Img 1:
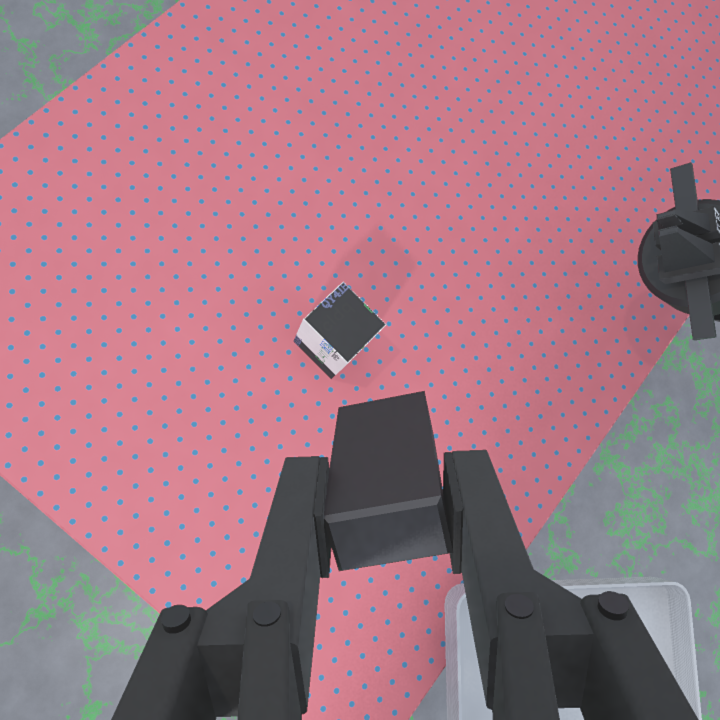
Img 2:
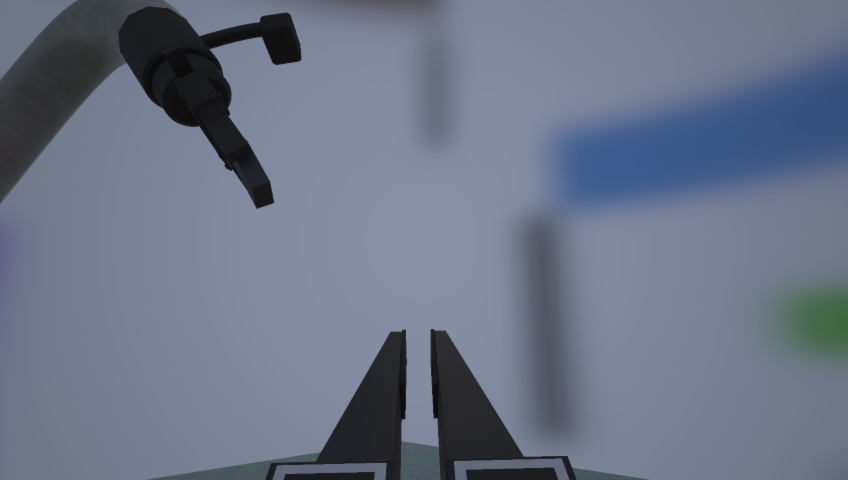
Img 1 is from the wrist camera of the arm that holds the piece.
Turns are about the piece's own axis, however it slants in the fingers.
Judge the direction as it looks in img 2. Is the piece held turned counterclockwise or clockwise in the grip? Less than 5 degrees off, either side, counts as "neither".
clockwise
